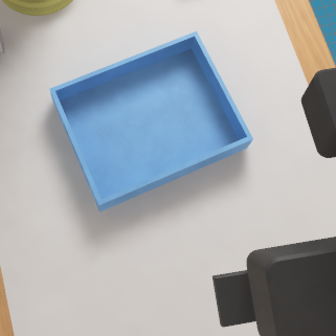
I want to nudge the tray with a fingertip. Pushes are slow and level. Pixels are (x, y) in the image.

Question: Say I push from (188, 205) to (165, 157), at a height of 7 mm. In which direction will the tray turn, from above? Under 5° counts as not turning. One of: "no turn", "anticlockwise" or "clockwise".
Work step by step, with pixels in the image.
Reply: In the image, it goes mostly up.
The center of mass is at (149, 121).
The push's line passes through the center of mass.
Pushing up, through the center of mass, slides it with almost no turn.
Answer: no turn
